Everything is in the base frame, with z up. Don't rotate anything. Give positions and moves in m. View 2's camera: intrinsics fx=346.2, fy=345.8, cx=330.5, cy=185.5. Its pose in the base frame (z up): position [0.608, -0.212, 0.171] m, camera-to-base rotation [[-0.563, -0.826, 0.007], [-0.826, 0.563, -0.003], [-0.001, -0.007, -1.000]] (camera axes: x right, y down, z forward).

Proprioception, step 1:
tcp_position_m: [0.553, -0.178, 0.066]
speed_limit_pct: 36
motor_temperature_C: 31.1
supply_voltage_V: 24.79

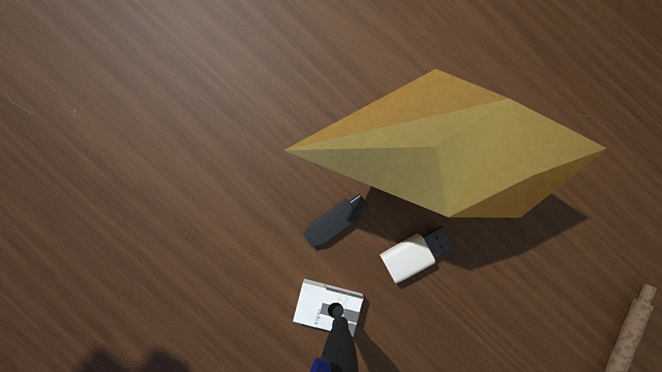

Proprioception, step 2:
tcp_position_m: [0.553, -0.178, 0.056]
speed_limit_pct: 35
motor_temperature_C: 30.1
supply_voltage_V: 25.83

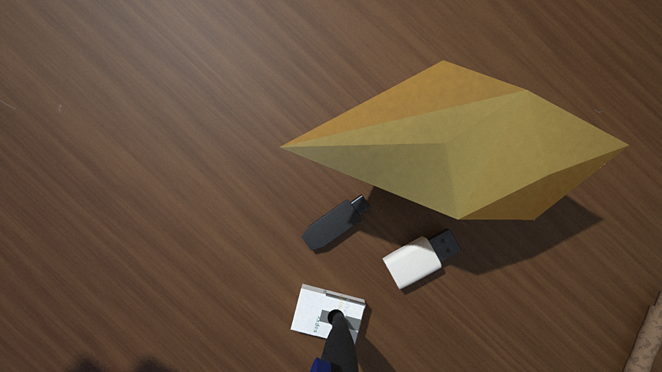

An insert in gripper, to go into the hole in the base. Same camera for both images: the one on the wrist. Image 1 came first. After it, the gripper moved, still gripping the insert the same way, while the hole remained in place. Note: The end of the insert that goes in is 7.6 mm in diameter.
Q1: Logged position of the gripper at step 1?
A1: [0.553, -0.178, 0.066]

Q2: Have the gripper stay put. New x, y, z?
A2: [0.553, -0.178, 0.056]

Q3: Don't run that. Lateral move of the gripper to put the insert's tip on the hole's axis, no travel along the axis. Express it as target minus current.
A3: [0.003, 0.000, 0.000]
